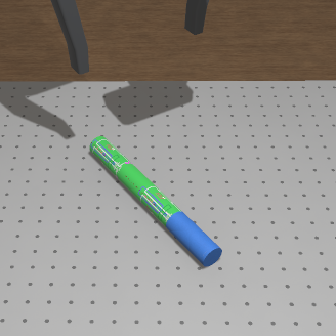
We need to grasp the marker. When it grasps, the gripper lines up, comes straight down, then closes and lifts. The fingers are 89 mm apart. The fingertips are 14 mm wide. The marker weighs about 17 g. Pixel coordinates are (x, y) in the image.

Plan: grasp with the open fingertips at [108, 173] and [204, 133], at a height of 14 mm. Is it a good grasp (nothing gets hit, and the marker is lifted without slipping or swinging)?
No.
